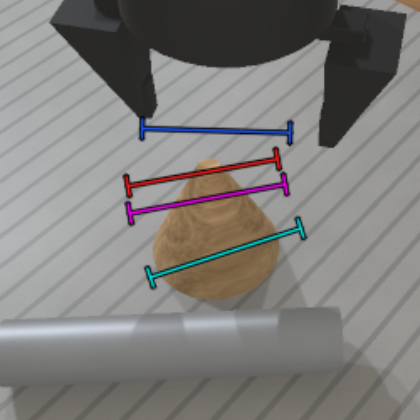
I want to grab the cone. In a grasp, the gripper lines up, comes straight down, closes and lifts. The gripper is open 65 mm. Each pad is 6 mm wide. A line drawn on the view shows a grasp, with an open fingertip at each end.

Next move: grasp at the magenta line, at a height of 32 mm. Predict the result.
It's held firmly, and lifts cleanly.
